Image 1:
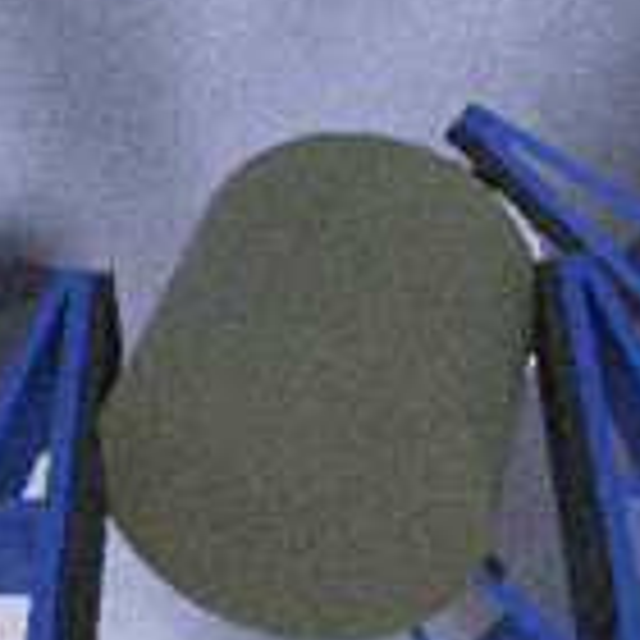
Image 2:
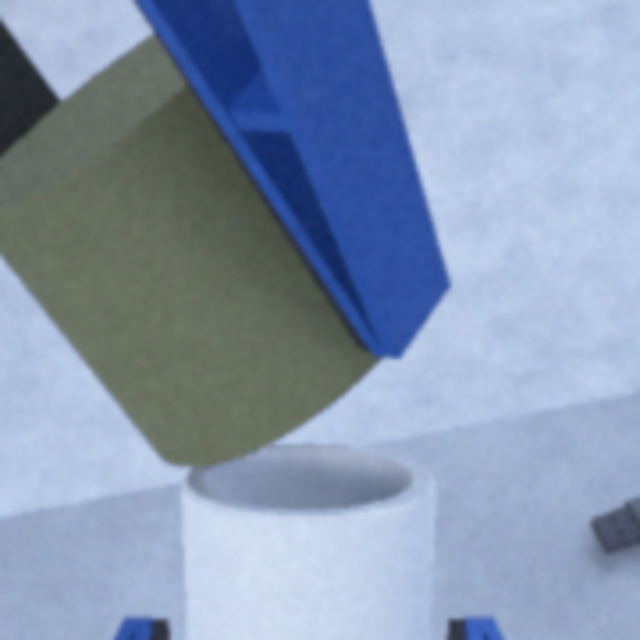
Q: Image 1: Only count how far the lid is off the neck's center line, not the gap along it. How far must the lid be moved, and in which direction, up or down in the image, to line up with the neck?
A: 1.6 mm down
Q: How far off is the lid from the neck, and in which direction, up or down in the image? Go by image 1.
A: 1.6 mm up
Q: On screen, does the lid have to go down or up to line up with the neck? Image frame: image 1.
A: Down
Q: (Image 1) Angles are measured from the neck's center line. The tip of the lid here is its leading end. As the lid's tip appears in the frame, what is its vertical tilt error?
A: Tip tilted up
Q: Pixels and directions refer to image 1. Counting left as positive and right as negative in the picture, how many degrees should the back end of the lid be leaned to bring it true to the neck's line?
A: -12°
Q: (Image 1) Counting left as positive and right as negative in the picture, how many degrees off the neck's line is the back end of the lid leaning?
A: 12°
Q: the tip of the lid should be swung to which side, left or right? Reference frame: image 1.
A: left
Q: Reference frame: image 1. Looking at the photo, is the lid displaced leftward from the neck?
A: Yes
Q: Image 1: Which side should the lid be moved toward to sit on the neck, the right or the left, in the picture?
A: right
